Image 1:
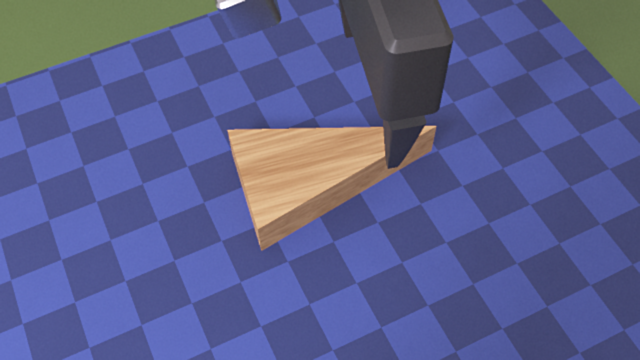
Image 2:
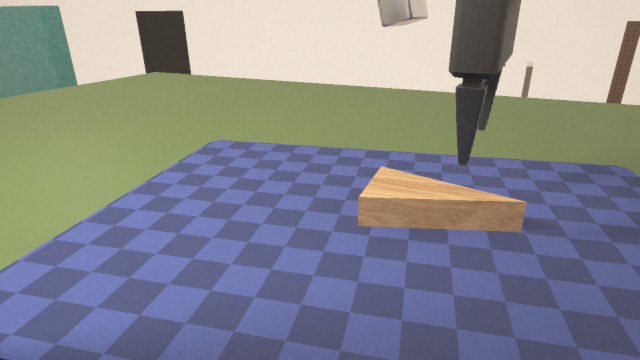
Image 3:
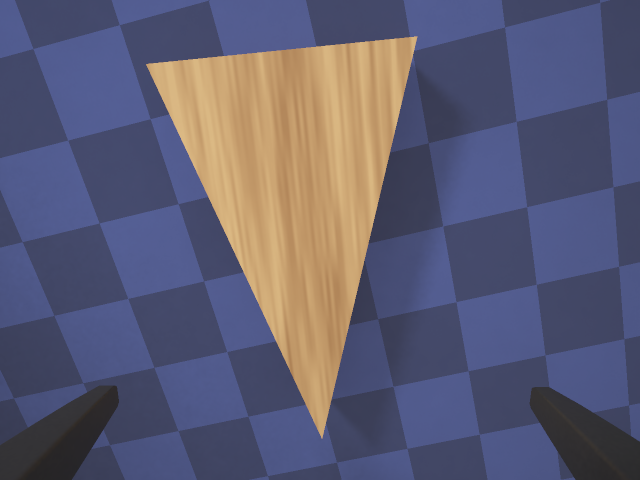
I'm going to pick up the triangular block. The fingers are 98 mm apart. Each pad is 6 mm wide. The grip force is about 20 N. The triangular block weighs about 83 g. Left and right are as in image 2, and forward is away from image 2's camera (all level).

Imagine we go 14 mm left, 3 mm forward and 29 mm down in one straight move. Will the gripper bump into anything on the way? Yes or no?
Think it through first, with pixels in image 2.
Path of the gripper's tip: (473, 145) to (451, 176)
Height above the table: 69 mm to 41 mm
Nothing is in the way.
Answer: No
